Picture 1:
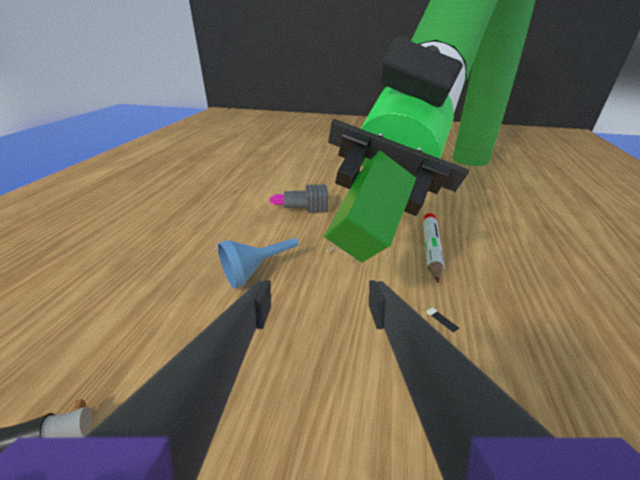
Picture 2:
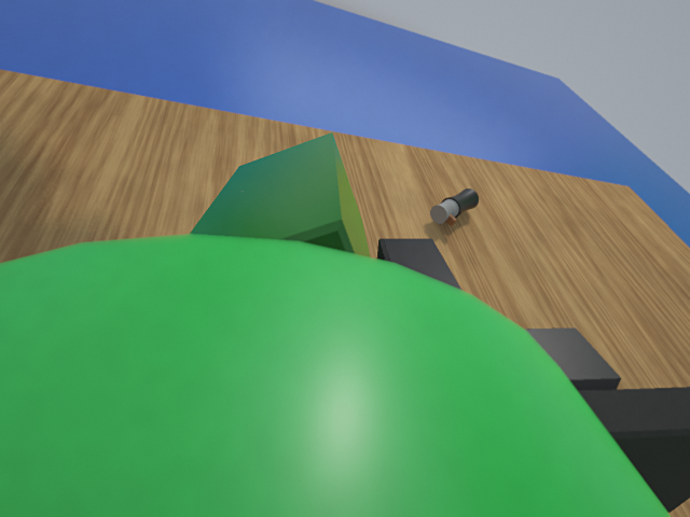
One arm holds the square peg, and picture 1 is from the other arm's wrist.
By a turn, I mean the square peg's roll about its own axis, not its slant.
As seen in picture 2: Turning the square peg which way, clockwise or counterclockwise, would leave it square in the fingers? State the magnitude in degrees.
20° clockwise

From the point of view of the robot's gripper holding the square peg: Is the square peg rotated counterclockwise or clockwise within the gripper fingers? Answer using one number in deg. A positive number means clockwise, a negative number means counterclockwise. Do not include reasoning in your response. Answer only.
-20
